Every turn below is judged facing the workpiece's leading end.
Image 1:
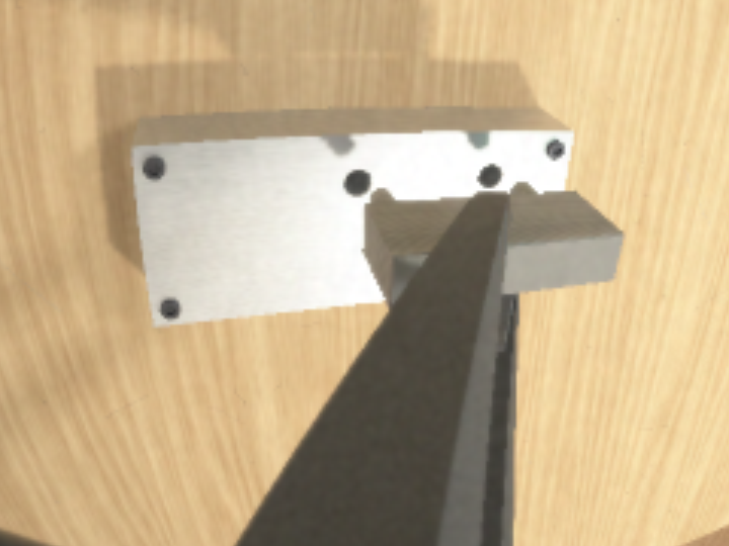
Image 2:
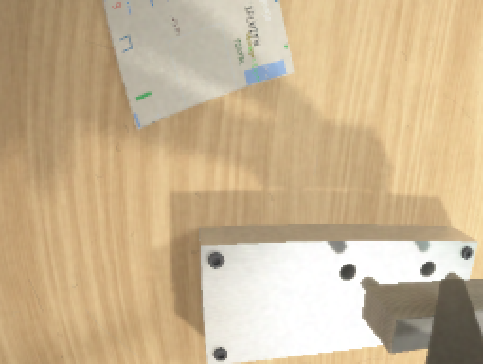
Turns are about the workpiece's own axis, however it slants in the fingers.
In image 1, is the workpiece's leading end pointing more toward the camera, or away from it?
away

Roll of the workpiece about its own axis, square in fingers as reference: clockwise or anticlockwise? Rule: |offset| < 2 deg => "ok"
anticlockwise
